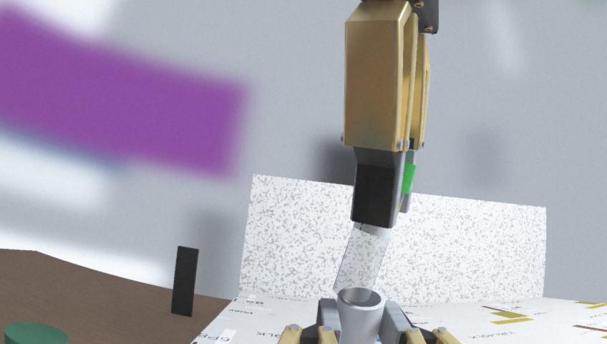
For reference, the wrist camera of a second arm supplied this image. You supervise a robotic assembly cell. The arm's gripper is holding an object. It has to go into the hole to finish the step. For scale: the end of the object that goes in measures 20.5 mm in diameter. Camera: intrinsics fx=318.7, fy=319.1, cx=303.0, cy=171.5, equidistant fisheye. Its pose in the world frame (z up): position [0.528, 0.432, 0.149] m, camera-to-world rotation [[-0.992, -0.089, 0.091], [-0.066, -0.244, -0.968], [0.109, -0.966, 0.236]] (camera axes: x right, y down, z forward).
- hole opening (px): (361, 296)
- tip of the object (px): (350, 294)
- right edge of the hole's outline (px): (381, 299)
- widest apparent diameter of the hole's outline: 40 px
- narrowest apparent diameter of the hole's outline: 19 px
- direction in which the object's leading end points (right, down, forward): [-0.27, 0.96, 0.06]
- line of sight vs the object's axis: 68°
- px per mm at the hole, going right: 1.8
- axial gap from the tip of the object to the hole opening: 2.0 mm
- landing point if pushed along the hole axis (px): (349, 297)
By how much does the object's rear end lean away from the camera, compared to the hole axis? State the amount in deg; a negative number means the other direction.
6
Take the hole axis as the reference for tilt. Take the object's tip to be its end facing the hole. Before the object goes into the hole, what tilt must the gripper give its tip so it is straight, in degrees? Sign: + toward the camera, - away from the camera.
-6°
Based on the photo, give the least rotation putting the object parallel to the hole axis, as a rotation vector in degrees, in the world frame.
[-5, 10, -4]
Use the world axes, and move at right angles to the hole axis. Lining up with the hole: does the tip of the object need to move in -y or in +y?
-y
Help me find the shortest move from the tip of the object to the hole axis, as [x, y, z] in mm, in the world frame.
[-6.7, -1.8, 0.7]
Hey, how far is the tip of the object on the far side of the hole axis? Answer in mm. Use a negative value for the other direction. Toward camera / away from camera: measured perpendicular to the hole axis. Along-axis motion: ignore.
-2.8
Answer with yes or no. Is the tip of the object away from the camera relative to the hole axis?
no
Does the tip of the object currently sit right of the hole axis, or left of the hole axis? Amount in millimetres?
left, 6.4 mm
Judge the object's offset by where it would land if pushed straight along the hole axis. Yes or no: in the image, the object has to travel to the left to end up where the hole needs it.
No
